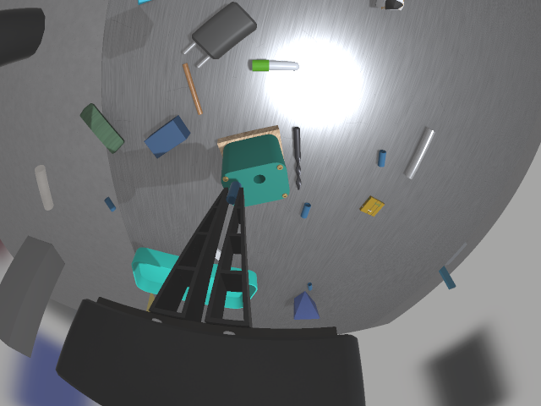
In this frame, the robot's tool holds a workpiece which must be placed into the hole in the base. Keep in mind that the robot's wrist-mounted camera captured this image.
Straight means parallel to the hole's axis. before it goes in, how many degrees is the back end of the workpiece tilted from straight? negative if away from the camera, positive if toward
+11°

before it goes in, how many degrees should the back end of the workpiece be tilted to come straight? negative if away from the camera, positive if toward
-11°

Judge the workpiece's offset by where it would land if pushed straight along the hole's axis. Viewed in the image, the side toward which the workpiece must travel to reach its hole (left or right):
Right

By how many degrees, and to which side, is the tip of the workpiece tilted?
9° to the right
